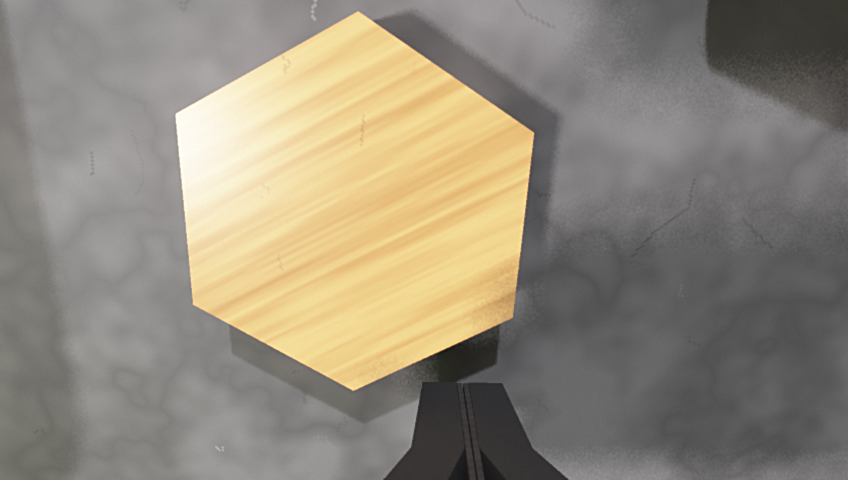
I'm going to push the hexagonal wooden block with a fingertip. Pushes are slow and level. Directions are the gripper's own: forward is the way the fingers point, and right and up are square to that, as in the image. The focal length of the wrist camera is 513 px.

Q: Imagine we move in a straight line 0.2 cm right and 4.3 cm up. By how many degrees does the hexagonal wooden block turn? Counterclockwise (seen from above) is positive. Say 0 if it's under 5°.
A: 34

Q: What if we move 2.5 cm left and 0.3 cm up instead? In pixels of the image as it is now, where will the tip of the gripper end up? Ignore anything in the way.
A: (331, 390)

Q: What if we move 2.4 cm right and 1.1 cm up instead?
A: (588, 359)

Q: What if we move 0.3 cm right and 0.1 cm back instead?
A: (474, 408)
